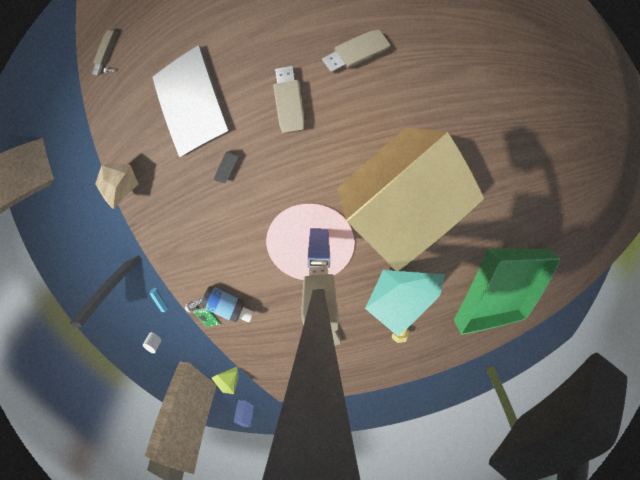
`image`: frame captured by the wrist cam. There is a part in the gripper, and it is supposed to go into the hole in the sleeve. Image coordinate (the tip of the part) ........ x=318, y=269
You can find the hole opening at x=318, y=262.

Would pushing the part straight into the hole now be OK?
No. Swing the part's back end 2° away from the camera, pivoting on its tip. Twist it 6° clockwise, as seen from its back end. Then slide it straight in.

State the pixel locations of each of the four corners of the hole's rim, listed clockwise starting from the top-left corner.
x=309, y=259, x=328, y=259, x=328, y=266, x=309, y=265

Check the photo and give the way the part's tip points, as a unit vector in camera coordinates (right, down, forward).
[-0.02, -0.45, 0.89]

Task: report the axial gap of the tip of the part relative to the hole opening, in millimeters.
6.8

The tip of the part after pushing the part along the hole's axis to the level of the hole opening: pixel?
x=318, y=262

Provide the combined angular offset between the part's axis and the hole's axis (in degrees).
2
